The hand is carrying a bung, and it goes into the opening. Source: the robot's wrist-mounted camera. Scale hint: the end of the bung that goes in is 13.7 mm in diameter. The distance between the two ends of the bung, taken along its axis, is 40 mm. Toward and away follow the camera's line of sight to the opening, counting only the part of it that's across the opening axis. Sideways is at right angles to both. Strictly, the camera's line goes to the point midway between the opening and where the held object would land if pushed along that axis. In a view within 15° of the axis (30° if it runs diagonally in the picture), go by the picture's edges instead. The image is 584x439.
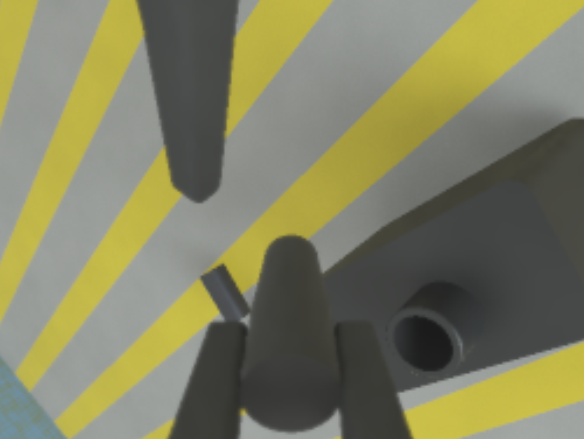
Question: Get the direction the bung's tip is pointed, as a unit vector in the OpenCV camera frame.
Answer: [0.00, -0.59, 0.80]

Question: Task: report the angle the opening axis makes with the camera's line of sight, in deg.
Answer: 40

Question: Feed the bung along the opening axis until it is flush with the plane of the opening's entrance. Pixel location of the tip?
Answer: (343, 222)

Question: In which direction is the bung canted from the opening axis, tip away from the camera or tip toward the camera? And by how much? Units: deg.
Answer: 22 degrees away

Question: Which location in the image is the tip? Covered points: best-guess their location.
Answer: (291, 259)

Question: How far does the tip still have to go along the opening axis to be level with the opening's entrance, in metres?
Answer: 0.0202 m

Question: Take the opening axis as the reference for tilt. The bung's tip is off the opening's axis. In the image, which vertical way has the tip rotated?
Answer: Up

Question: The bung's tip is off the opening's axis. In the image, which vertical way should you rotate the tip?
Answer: Down

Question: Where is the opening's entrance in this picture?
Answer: (422, 344)
